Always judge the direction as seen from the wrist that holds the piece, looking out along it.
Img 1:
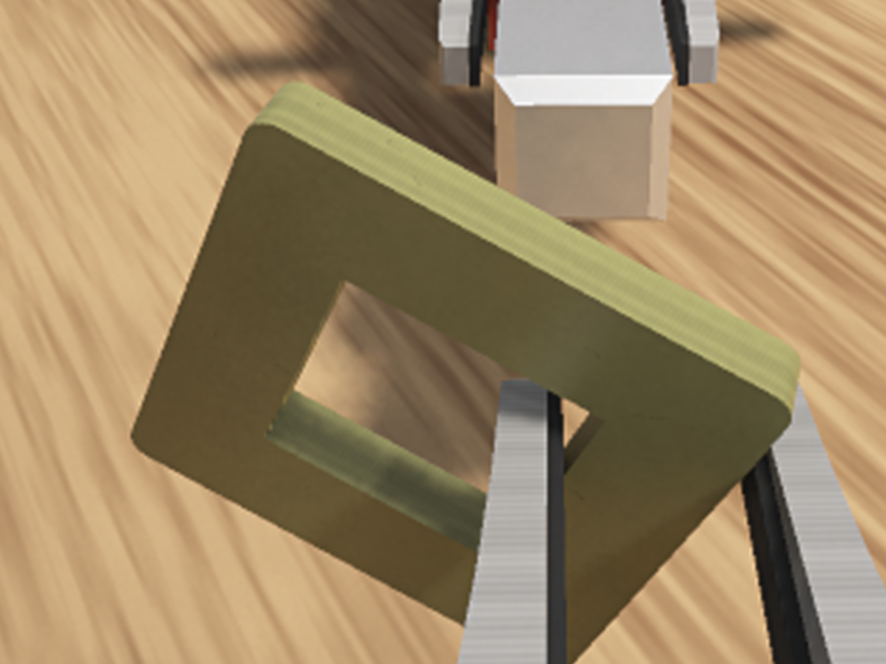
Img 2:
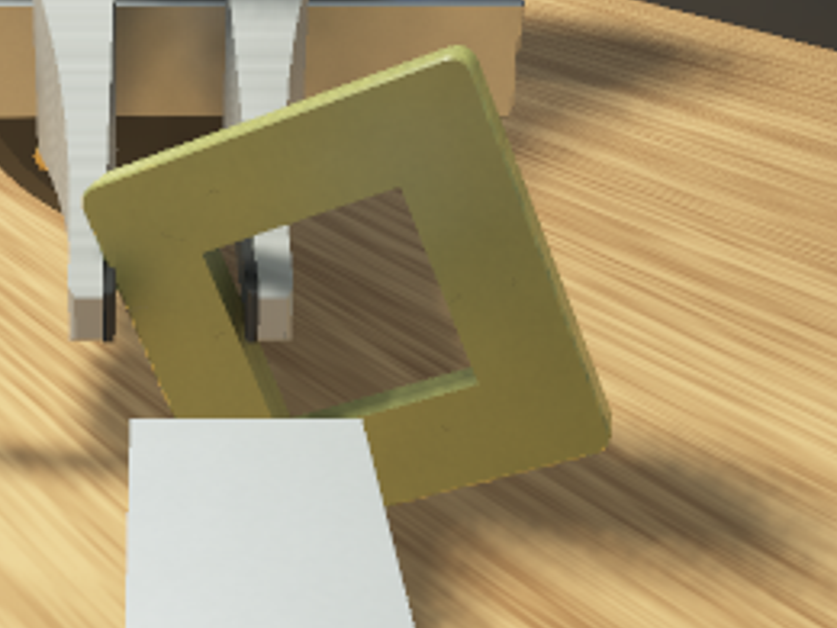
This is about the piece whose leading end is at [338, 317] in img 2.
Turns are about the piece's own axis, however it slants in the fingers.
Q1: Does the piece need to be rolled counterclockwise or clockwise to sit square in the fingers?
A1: Counterclockwise
